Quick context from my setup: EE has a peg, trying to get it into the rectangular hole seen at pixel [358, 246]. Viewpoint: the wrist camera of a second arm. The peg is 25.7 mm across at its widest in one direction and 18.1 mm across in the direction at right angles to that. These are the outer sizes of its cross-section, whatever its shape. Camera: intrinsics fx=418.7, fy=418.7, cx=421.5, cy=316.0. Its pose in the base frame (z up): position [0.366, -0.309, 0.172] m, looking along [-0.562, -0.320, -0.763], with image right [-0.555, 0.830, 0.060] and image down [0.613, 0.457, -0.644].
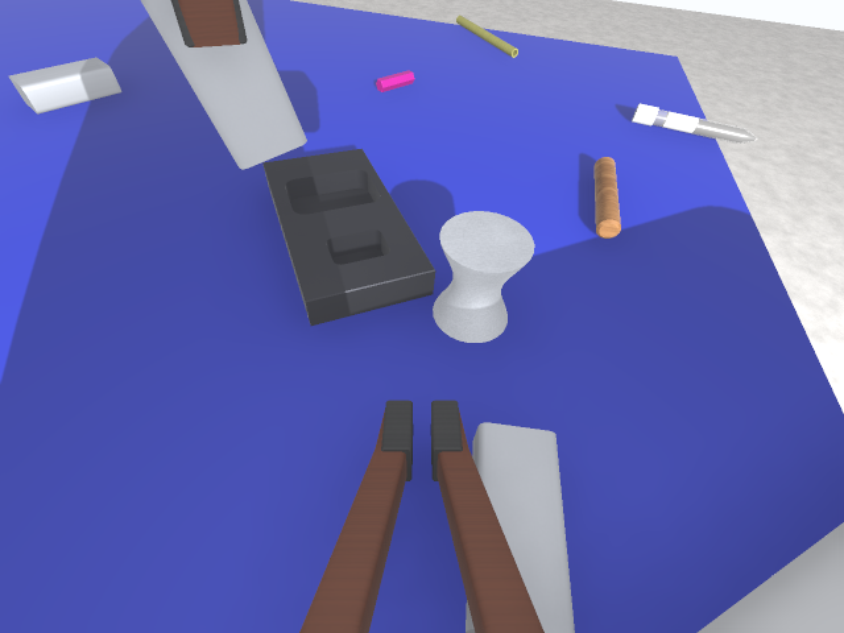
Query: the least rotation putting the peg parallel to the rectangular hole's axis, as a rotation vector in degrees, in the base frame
[-13, -8, 0]

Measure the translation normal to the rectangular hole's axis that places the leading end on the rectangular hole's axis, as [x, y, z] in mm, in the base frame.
[-19.0, 21.8, 0.0]

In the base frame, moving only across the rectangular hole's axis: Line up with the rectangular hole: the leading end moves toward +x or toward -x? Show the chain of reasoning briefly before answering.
Move to the right ≈ 28.8 mm, along [-0.74, 0.68, 0.00]
Move further from the camera ≈ -3.3 mm, along [-0.68, -0.74, 0.00]
x: 28.8 × -0.74 + -3.3 × -0.68 = -19.1 mm
Answer: -x

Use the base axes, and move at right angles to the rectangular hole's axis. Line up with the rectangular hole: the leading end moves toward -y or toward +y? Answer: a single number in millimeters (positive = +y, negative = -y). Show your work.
Move to the right ≈ 28.8 mm, along [-0.74, 0.68, 0.00]
Move further from the camera ≈ -3.3 mm, along [-0.68, -0.74, 0.00]
y: 28.8 × 0.68 + -3.3 × -0.74 = 22.0 mm
Answer: 22.0
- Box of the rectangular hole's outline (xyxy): [324, 228, 392, 266]
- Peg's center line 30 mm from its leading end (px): (224, 56)
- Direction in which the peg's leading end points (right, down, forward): [0.21, 0.64, 0.74]
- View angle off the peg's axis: 69 degrees
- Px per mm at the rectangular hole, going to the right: 2.2
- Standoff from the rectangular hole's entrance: 48.0 mm
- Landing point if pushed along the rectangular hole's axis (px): (293, 248)
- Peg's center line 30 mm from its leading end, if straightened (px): (249, 55)
